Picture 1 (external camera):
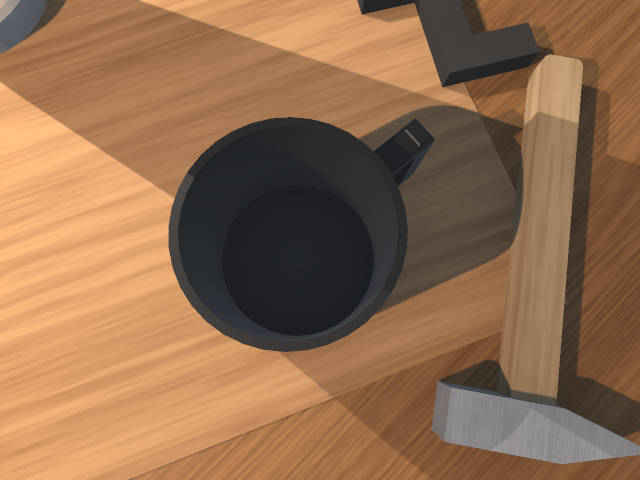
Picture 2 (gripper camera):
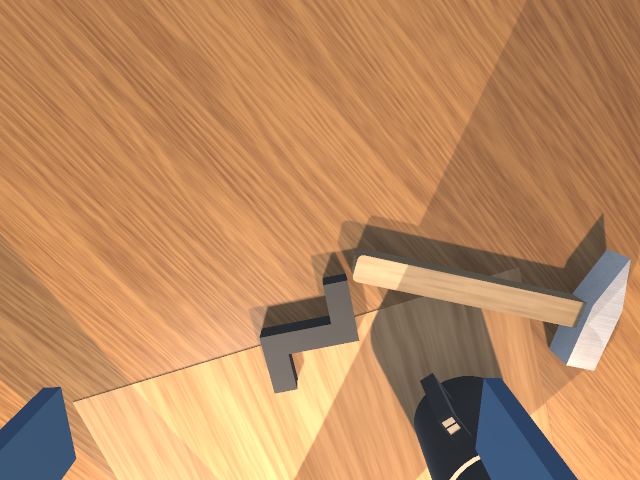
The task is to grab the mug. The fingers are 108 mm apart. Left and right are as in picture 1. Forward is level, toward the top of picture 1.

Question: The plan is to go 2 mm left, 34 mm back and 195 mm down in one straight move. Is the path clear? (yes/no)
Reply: yes
